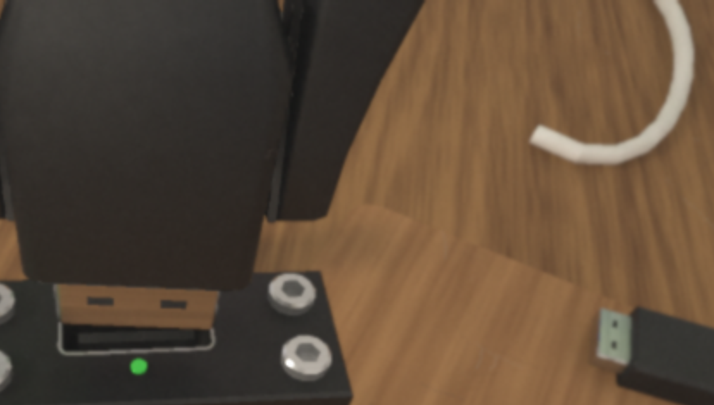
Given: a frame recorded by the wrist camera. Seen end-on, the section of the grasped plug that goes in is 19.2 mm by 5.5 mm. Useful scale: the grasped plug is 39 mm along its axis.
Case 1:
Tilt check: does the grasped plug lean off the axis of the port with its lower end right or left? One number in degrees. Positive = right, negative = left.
-1

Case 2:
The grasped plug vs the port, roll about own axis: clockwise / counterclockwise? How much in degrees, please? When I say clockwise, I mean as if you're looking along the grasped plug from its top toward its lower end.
clockwise, 5 degrees

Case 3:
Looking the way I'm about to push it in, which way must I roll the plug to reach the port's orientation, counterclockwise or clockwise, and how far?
Counterclockwise, 5°.

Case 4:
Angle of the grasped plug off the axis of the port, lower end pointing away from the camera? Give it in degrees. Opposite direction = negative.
-2

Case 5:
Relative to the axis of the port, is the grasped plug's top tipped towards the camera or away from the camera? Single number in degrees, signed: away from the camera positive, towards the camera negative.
2

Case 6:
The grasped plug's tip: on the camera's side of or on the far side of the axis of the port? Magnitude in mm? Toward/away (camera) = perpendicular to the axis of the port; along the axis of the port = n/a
camera's side, 2 mm

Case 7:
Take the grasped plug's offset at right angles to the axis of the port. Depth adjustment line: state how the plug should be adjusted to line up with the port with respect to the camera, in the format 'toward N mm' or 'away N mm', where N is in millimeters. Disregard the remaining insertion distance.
away 2 mm
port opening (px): (136, 332)
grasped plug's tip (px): (137, 310)
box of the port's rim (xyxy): [61, 312, 212, 353]
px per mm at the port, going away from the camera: 5.9
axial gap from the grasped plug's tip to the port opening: 7 mm
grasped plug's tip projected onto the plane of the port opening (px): (137, 344)
